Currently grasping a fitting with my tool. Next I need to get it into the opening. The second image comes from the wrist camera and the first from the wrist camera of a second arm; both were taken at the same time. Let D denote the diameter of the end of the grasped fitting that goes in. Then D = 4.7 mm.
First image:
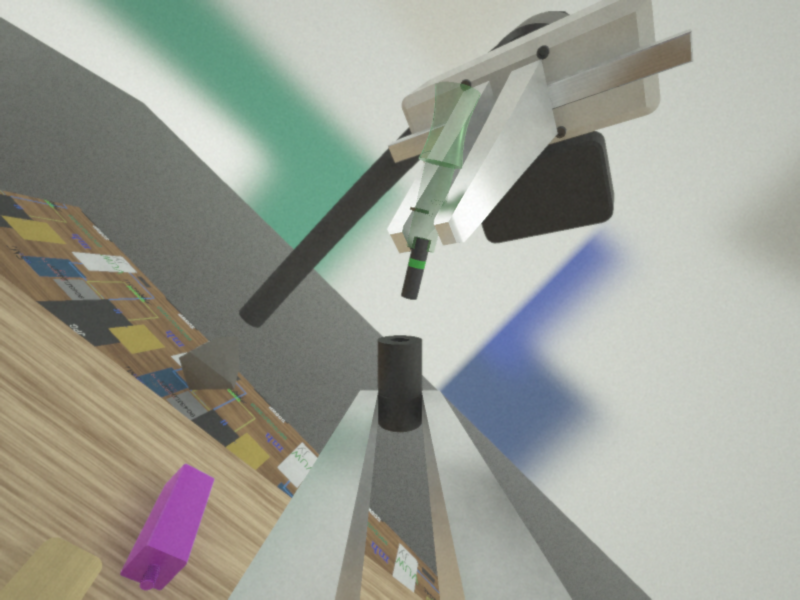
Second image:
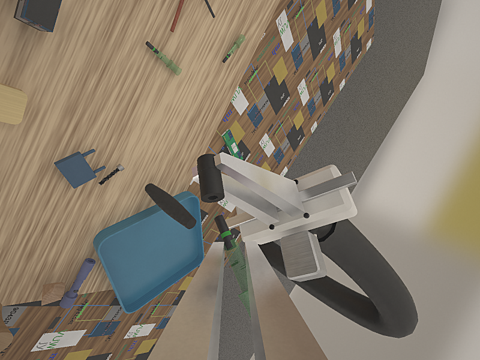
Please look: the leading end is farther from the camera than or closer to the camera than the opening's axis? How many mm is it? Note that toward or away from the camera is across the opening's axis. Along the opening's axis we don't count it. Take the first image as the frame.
0.9 mm farther
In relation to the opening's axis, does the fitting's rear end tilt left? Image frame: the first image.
No
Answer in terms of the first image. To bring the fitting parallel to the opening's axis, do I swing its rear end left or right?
Left
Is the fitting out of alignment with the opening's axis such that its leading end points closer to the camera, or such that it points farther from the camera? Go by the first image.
Farther
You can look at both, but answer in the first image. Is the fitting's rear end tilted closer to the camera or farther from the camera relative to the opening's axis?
Closer
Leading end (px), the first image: [408, 297]
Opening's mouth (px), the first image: [400, 339]
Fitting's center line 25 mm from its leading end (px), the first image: [430, 206]
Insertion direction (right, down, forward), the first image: [0.00, 0.99, 0.11]
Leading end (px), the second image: [218, 217]
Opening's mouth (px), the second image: [213, 197]
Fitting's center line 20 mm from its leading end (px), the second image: [234, 255]
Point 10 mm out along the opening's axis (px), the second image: [215, 216]
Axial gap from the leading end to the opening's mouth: 11.5 mm
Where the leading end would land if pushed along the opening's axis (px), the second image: [215, 195]
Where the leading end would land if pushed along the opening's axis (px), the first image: [408, 338]
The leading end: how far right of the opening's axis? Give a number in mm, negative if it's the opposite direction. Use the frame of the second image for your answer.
1.5
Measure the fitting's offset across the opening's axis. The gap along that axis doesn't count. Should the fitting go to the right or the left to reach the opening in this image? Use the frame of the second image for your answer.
The left
